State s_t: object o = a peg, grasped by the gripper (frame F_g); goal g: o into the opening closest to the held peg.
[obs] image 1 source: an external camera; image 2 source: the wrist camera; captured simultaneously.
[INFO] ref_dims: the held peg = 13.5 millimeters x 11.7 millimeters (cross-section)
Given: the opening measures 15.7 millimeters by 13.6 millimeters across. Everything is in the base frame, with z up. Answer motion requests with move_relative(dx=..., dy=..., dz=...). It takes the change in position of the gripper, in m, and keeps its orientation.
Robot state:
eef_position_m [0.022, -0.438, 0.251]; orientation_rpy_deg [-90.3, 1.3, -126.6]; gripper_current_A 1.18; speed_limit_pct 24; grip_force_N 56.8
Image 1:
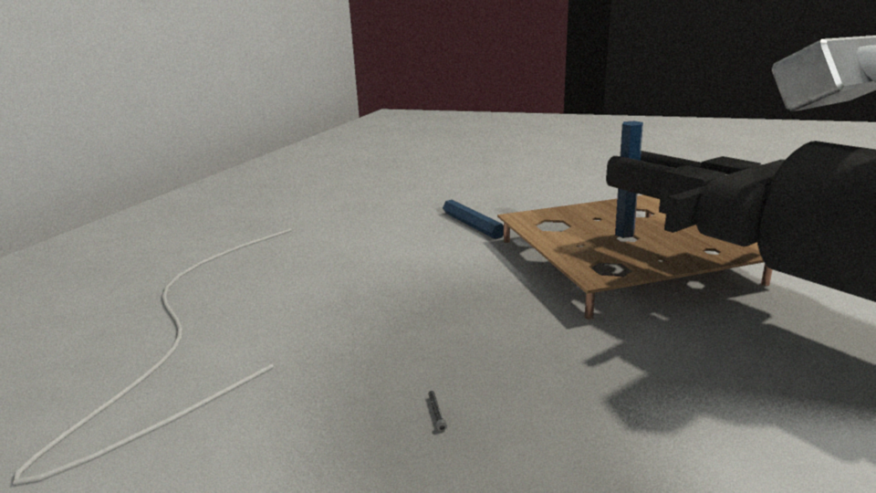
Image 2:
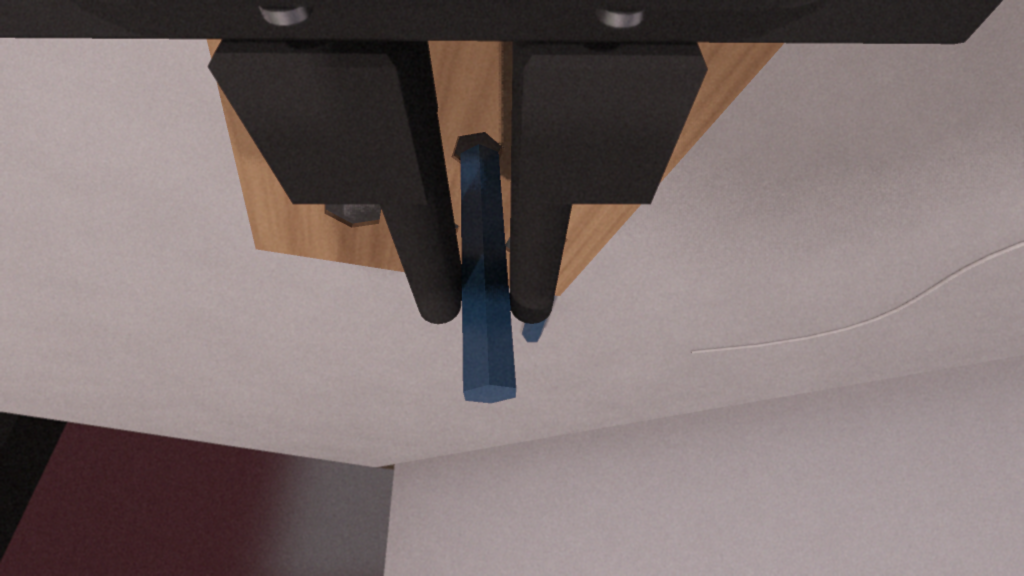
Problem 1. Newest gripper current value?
1.18 A
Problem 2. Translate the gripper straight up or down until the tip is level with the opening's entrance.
move_relative(dx=0.000, dy=0.000, dz=-0.002)
